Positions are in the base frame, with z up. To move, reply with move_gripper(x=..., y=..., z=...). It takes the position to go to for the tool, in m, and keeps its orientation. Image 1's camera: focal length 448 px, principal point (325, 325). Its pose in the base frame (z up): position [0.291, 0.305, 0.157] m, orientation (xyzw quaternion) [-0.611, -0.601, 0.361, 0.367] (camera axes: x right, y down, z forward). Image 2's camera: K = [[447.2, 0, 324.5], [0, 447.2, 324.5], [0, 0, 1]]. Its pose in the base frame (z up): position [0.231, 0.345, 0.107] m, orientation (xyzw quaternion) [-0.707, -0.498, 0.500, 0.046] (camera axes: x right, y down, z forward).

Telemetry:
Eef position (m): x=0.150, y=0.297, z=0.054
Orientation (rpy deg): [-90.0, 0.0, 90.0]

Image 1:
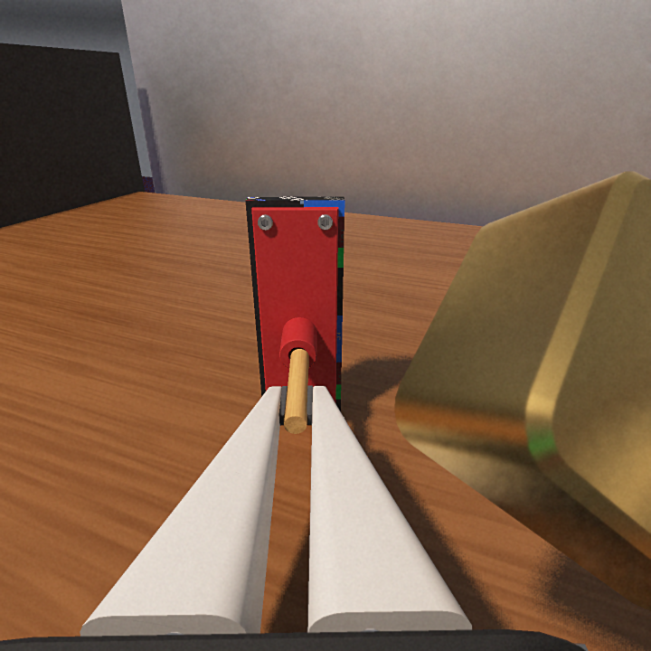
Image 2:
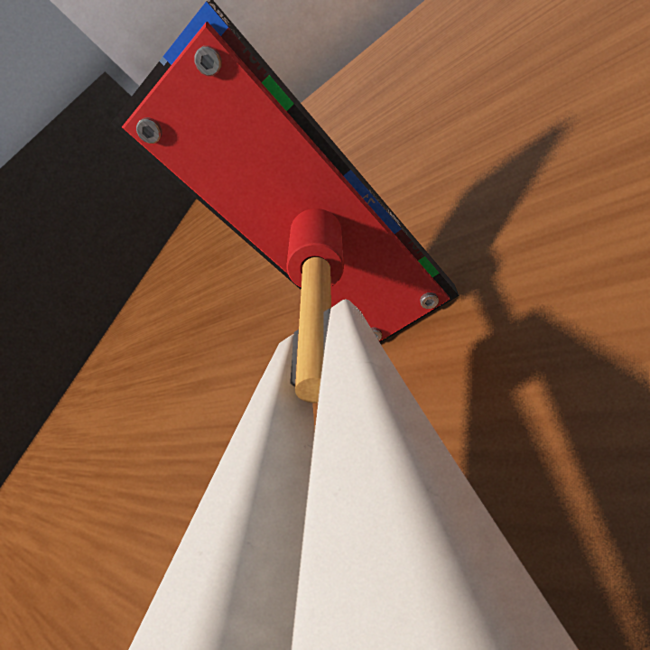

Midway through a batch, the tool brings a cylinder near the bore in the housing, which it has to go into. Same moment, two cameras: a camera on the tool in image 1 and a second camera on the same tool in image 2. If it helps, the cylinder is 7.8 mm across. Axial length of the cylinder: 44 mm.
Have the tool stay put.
move_gripper(x=0.150, y=0.297, z=0.054)
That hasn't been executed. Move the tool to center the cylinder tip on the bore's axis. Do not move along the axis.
move_gripper(x=0.150, y=0.296, z=0.054)
